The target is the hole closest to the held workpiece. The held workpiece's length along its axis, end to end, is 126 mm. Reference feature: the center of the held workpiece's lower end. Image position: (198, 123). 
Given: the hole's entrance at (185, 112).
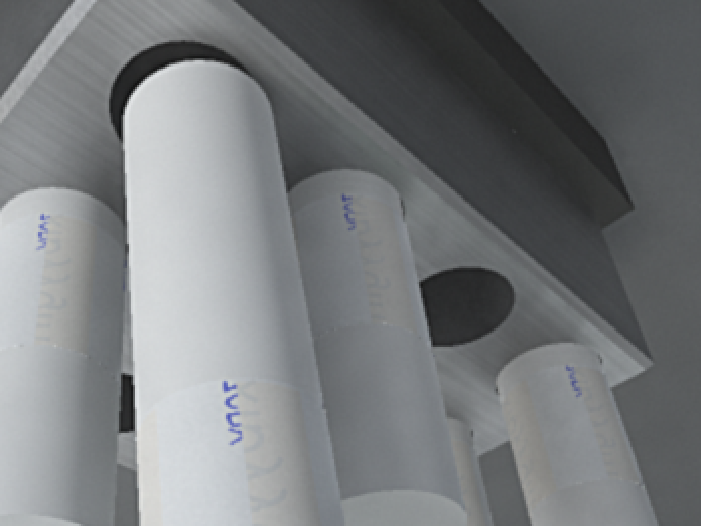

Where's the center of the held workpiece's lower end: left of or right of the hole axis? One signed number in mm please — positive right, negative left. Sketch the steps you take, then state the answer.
Tip at (198, 123), hole at (185, 112)
Gap along the axis ≈ 2.3 mm
Pushed straight in, it lands at (198, 114)
Its miss has a component of 12.3 px right
Scale that way ≈ 5.8 px/mm
Offset = 12.3 / 5.8 = 2.1 mm
=> 2.1
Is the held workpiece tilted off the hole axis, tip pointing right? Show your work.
Tip at (198, 123)
50 mm back along its center line: (224, 357)
If it were straight, that would be at (202, 346)
The difference has a component of 21.6 px right
At about 7.11 px/mm, that's 21.6 / 7.11 = 3.0 mm
Its rear end leans asin(3.0 / 50) = 3° that way, so its tip points left
=> no
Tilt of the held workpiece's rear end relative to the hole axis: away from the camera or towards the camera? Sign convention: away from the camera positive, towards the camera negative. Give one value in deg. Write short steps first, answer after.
If it were straight, the held workpiece would be seen about 36° from end-on
It's seen about 39° from end-on
Its rear end leans 39 - 36 = 3° away from the camera, so its tip points towards the camera
=> 3
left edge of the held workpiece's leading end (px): (131, 124)
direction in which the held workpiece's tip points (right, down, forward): [-0.11, -0.85, 0.52]
